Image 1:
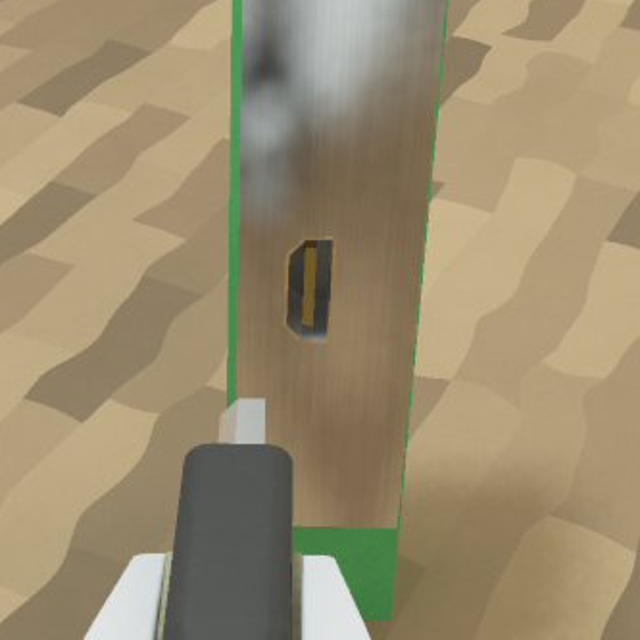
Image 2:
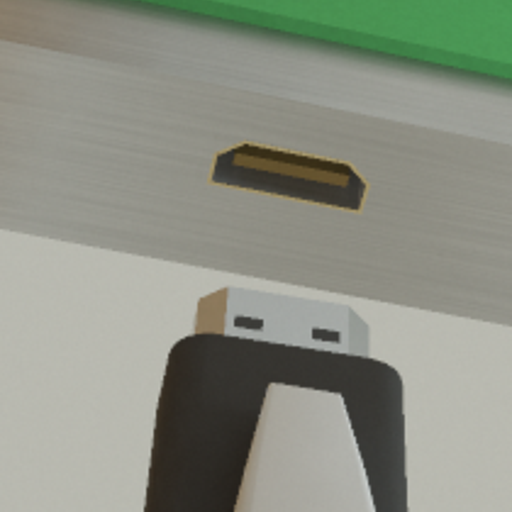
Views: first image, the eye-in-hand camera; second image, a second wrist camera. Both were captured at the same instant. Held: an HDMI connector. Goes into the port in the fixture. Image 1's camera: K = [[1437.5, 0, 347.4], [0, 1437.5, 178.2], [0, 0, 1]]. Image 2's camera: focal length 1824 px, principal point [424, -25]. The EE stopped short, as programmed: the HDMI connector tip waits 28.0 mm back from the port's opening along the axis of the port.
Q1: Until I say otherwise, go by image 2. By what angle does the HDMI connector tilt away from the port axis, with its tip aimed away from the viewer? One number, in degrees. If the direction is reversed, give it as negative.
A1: 0
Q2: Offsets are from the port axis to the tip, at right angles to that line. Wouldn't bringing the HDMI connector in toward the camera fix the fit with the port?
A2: No
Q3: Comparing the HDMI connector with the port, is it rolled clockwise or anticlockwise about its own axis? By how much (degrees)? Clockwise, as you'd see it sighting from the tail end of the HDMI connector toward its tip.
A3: 1 degree anticlockwise
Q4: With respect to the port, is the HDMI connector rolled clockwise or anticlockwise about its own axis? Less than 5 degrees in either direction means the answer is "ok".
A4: ok
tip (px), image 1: [243, 451]
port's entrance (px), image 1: [309, 291]
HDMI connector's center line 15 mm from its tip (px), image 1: [236, 555]
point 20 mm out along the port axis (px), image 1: [308, 397]
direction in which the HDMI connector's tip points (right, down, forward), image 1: [-0.02, -0.49, 0.87]
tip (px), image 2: [283, 314]
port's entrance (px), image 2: [290, 175]
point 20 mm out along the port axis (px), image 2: [281, 313]
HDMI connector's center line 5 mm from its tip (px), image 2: [281, 357]
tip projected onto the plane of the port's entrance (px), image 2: [297, 117]
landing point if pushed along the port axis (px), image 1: [253, 295]
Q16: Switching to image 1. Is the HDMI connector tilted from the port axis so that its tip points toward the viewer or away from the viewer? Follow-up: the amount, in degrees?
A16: 1 degree away
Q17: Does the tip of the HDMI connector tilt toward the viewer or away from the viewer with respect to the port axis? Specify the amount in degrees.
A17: 1 degree away
